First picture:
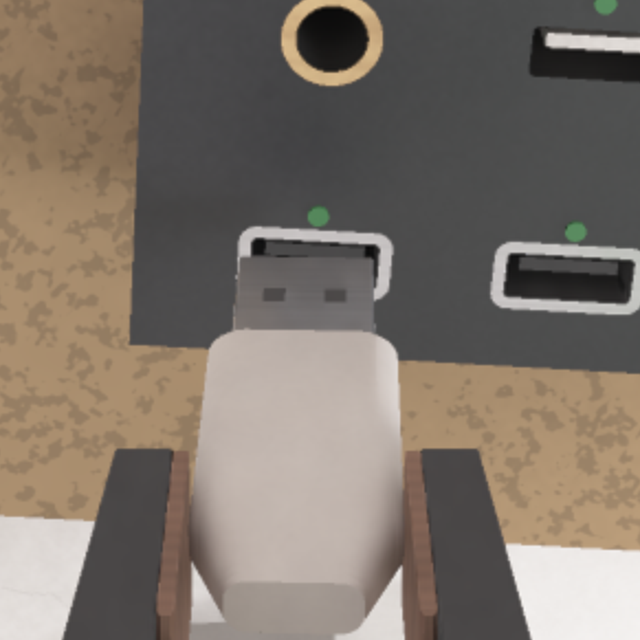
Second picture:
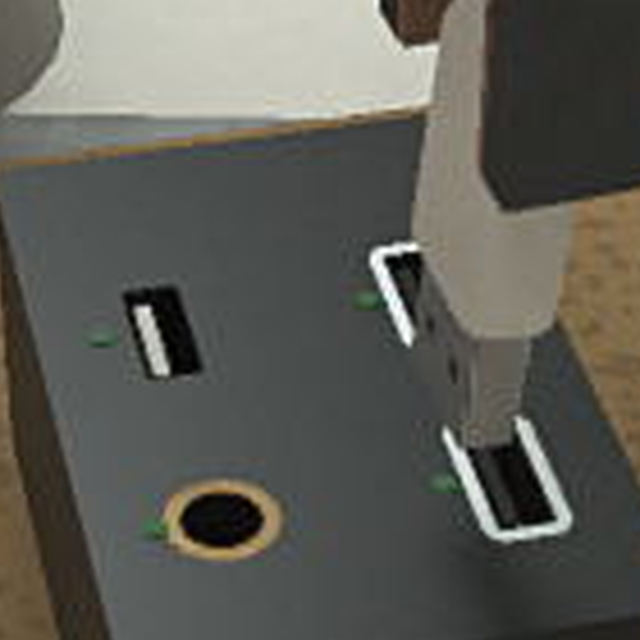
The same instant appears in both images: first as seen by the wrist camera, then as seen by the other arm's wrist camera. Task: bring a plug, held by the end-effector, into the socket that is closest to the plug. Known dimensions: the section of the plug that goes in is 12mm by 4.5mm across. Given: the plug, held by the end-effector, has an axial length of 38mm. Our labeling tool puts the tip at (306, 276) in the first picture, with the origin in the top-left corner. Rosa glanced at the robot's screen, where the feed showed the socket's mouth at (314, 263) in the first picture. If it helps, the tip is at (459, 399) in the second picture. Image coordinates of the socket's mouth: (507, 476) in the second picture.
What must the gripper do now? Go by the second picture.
Tilt the plug's back end 5.1 deg to the left, pivoting on its tip. Turn it 3.8 deg clockwise, as seen from its back end. Shift the plug 0.0041 m to the right and 0.0026 m further from the camera. Then slide it straight in.

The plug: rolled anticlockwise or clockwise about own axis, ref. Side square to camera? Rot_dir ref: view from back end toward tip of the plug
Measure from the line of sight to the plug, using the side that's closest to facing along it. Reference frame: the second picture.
Anticlockwise

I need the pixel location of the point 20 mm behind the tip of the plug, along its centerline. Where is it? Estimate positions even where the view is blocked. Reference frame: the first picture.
(300, 431)

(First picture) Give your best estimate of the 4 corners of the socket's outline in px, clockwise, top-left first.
(251, 237), (380, 244), (376, 289), (248, 282)

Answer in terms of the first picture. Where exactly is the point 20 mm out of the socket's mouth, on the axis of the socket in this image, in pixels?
(316, 388)

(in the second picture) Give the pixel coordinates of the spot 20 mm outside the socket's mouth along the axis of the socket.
(520, 281)

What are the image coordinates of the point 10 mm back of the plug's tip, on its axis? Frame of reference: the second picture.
(477, 299)

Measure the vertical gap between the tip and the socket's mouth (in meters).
0.0101 m

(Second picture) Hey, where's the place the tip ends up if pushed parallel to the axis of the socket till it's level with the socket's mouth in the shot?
(454, 494)

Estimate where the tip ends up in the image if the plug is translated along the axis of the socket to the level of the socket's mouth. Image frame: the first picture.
(305, 219)

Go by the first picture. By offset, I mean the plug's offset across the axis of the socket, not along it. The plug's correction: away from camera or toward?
Away from the camera.
